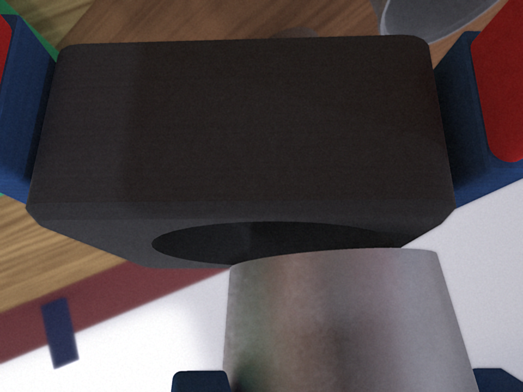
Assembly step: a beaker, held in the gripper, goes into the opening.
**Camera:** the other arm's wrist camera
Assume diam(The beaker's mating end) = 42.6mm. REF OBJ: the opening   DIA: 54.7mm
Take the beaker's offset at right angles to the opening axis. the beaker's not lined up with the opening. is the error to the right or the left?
to the right

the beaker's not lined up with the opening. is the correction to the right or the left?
to the left

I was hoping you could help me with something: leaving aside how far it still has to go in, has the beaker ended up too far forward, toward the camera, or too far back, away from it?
forward

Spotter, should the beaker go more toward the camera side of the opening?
No

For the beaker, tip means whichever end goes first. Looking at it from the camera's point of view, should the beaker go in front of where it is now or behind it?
behind

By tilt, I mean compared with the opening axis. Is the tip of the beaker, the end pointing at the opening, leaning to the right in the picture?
No

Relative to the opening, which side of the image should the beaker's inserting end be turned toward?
Right

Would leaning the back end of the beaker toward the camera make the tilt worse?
No

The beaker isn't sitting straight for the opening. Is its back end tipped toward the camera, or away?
Away
